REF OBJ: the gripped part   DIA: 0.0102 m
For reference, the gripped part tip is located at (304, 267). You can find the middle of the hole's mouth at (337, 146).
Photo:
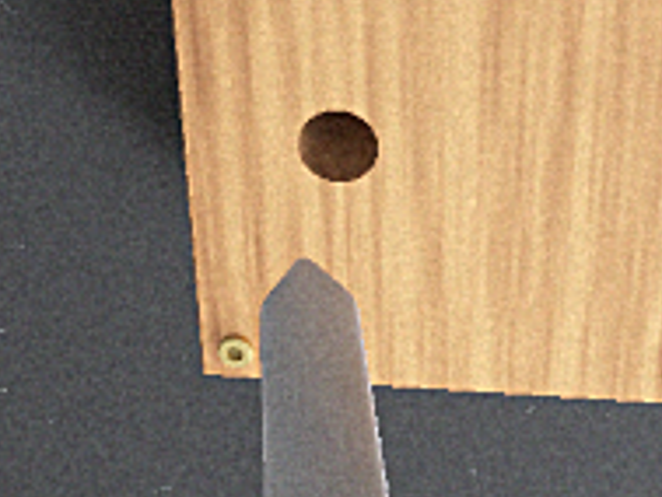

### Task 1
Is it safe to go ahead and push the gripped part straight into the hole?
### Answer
Not yet. Tilt the gripped part's rear end 10° left, pivoting on its tip. Move the gripped part 0.7 mm right and 2.4 mm farther from the camera. Then guide it straight in.
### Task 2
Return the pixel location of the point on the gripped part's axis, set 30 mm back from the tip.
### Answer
(323, 462)
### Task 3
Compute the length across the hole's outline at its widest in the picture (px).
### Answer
82 px
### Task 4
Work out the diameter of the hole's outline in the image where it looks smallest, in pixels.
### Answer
71 px
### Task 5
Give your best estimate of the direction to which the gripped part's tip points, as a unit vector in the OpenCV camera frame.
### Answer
[-0.03, -0.43, 0.90]
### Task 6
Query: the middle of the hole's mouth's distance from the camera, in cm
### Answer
16.3 cm
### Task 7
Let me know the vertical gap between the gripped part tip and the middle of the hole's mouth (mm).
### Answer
32.8 mm
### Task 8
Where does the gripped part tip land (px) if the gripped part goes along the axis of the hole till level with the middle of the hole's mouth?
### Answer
(336, 129)
